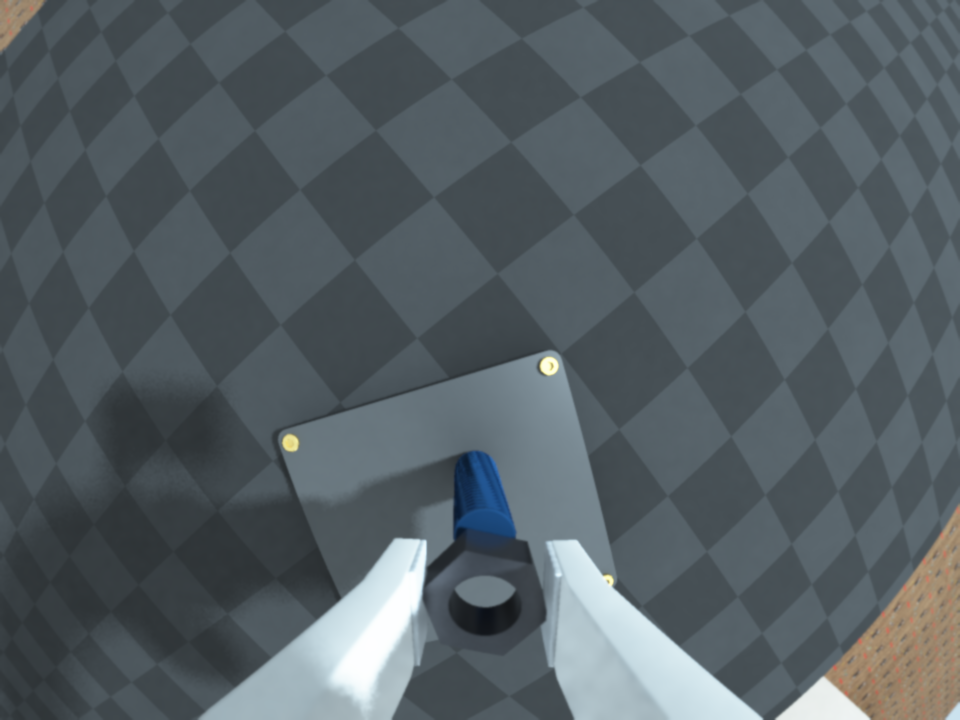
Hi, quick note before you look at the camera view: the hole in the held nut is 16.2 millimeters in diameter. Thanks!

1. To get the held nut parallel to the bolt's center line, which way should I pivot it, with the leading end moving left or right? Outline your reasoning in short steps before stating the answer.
Leading end at (485, 579)
10 mm back along its center line: (485, 599)
If it were straight, that would be at (487, 600)
The difference has a component of 2.5 px left
At about 4.4 px/mm, that's 2.5 / 4.4 = 0.6 mm
Its back end leans asin(0.6 / 10) = 3° that way, so its leading end points right
So: Left
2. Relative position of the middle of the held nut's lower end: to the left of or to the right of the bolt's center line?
Left
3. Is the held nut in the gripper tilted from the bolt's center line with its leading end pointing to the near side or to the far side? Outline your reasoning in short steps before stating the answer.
If it were straight, the held nut would be seen about 30° from end-on
It's seen about 28° from end-on
Its back end leans 30 - 28 = 2° to the near side, so its leading end points to the far side
So: Far side
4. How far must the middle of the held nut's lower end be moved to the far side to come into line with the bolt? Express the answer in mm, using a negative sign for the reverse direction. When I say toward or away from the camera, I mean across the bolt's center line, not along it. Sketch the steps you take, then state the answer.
Leading end at (485, 579), bolt at (484, 537)
Gap along the axis ≈ 2.8 mm
Pushed straight on, it lands at (484, 574)
Its miss has a component of 36.8 px to the far side
Scale that way ≈ 3.48 px/mm
Offset = 36.8 / 3.48 = 10.6 mm
So: -10.6
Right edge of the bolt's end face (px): (513, 533)
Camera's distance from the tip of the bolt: 11.5 cm
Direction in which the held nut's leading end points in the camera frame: [0.01, -0.01, 1.00]
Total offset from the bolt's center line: 10.6 mm
